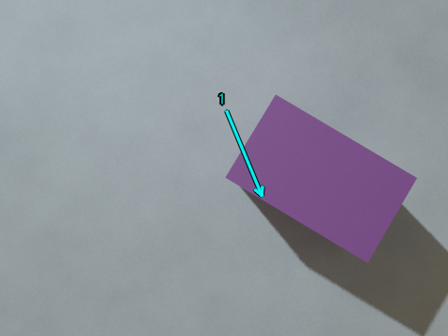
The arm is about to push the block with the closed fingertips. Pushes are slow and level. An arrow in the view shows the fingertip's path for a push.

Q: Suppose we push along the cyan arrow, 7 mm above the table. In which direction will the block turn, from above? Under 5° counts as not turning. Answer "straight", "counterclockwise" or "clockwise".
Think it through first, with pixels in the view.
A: The push goes from (226, 111) to (261, 195).
In the view, it goes mostly down.
The center of mass is at (315, 182).
The push's line passes left of the center of mass.
Pushing down, left of the center of mass, turns it counterclockwise.
Answer: counterclockwise
